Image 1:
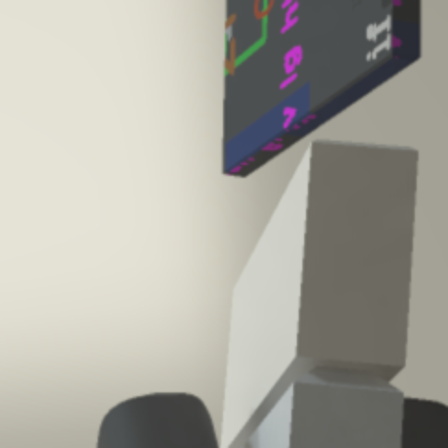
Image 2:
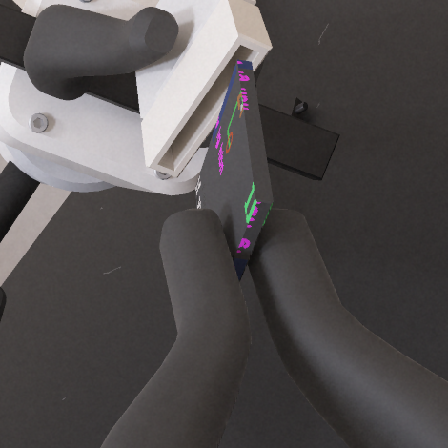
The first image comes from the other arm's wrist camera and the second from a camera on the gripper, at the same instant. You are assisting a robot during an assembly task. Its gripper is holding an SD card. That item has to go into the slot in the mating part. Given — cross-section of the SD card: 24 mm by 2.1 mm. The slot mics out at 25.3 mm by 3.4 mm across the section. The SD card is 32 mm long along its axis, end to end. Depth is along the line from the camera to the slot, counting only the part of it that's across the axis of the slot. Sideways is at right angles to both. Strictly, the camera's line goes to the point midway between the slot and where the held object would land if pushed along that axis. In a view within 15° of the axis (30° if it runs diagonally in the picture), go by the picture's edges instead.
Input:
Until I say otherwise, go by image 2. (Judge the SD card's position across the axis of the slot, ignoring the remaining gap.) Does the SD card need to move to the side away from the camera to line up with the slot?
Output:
Yes
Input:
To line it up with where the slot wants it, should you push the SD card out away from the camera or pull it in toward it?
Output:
Push out
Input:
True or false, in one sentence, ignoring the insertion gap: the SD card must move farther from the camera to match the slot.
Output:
True, it must move farther from the camera.
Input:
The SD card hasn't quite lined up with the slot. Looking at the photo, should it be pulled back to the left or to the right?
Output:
It should be pulled back to the left.
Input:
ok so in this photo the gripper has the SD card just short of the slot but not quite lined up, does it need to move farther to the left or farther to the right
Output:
farther to the left
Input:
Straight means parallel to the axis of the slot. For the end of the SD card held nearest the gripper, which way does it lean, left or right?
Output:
left
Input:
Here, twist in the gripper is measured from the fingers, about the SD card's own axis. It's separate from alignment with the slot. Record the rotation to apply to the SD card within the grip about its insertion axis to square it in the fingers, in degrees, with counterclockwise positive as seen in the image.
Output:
+5°
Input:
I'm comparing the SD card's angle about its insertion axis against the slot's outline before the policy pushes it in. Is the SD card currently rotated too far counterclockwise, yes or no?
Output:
Yes.
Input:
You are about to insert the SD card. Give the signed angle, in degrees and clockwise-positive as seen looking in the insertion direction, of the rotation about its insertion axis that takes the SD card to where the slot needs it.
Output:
+17°
